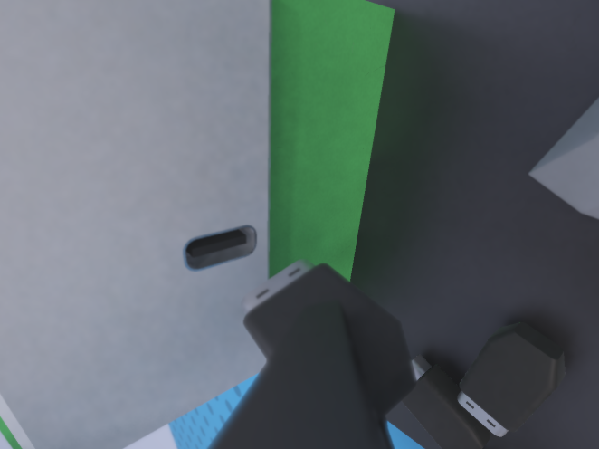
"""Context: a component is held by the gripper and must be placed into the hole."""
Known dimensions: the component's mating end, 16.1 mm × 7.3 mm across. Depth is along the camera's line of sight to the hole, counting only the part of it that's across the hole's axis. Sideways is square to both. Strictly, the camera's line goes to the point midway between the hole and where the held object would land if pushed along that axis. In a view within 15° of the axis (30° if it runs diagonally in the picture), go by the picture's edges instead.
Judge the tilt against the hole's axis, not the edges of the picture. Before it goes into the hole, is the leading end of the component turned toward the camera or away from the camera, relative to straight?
away
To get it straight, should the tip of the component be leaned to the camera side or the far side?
Lean it 10° to the camera side.
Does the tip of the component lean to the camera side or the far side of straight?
It leans to the far side, by 10°.
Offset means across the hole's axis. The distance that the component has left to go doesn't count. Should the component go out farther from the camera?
No
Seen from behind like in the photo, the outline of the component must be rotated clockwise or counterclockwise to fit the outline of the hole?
clockwise
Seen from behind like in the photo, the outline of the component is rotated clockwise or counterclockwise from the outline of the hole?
counterclockwise
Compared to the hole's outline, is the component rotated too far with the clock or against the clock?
against
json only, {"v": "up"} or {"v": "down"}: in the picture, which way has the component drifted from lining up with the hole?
{"v": "up"}
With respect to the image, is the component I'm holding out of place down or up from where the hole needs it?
up
